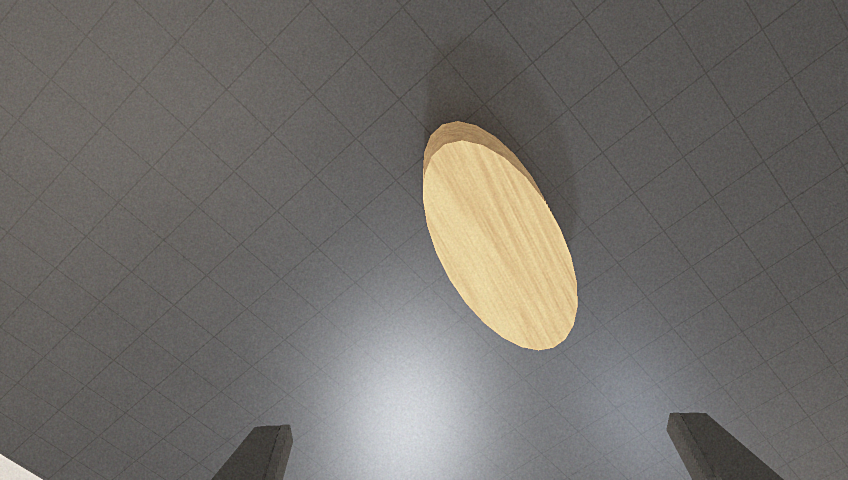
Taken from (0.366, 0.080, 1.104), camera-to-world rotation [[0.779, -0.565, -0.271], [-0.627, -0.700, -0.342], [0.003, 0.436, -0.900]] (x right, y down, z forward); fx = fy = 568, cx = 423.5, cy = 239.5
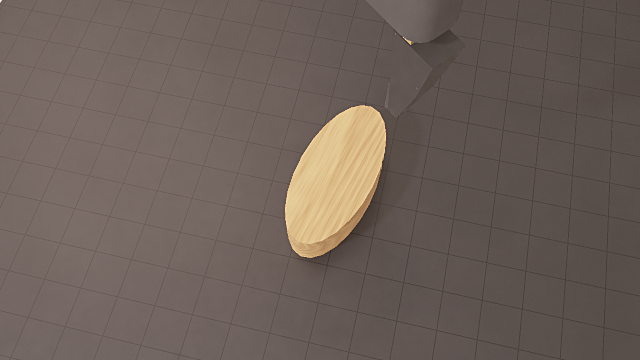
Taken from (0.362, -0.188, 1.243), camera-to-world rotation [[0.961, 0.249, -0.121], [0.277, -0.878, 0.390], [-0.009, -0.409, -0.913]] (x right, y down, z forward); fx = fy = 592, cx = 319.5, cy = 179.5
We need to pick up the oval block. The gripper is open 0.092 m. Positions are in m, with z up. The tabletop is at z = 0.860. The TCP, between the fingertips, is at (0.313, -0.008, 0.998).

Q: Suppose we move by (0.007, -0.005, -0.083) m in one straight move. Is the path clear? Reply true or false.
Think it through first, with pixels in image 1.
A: Path of the gripper's tip: (478, 426) to (481, 265)
Height above the table: 0.138 m to 0.055 m
Nothing is in the way.
Answer: true
